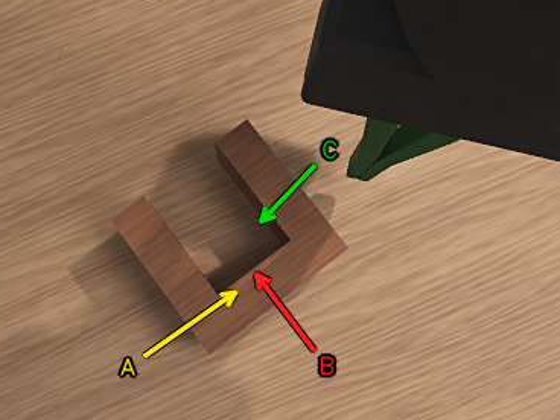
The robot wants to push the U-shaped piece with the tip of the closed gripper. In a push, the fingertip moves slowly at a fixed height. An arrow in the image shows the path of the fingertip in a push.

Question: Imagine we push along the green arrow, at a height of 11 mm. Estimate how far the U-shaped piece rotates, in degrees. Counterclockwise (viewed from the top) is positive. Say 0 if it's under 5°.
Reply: 0
